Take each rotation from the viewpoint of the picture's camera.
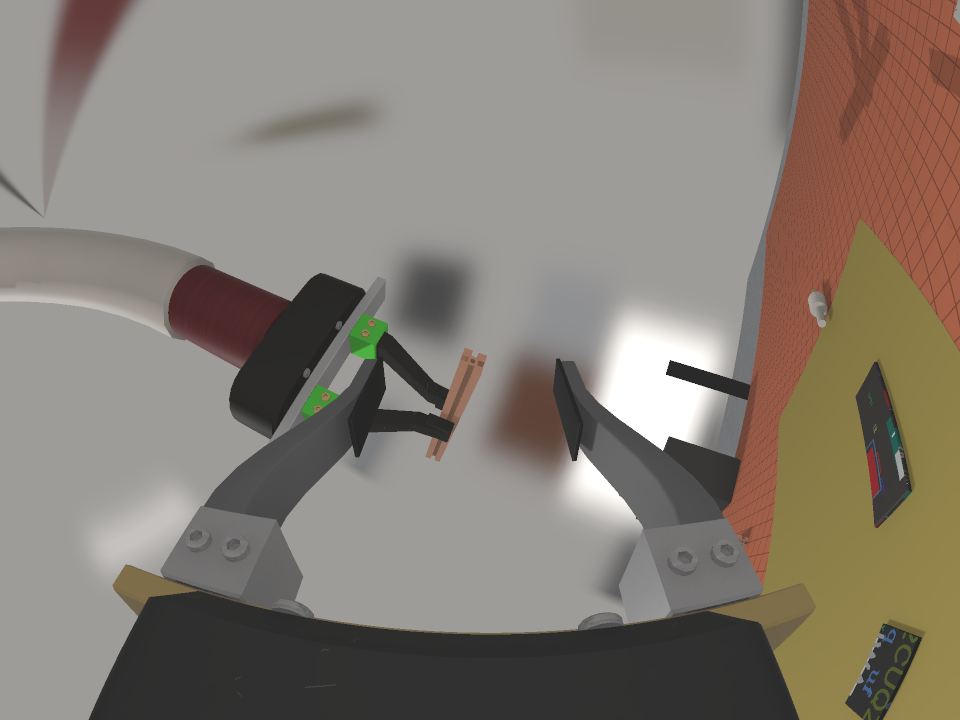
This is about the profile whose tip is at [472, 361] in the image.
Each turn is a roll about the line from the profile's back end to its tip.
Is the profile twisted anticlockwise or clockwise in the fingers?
anticlockwise
